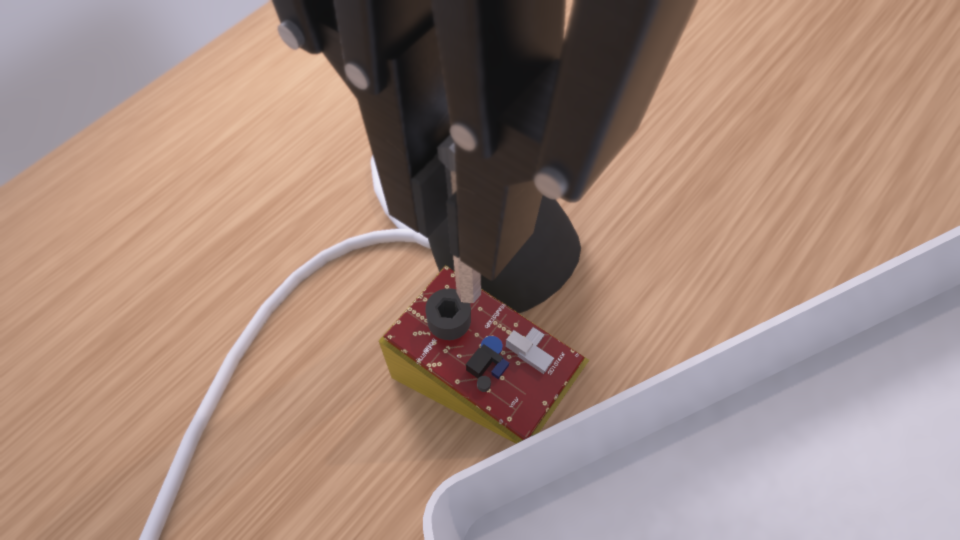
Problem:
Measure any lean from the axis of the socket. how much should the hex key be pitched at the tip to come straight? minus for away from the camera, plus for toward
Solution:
-3°
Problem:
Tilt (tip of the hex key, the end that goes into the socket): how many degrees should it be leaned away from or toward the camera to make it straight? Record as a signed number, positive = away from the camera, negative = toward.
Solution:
3°
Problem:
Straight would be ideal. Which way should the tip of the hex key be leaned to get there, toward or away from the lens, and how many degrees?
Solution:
Away from the lens, 3°
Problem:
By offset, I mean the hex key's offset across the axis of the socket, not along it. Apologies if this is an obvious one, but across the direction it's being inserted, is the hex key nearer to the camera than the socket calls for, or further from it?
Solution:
nearer
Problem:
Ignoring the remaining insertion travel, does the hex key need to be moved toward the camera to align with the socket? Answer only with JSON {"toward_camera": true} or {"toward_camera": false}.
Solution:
{"toward_camera": false}
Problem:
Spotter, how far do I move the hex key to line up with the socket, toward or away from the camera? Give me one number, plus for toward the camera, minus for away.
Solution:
-12 mm
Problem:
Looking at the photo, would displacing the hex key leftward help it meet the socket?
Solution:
Yes
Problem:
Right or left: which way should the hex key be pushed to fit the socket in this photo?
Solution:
It should be pushed to the left.
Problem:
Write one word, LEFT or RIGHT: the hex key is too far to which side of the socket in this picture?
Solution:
RIGHT
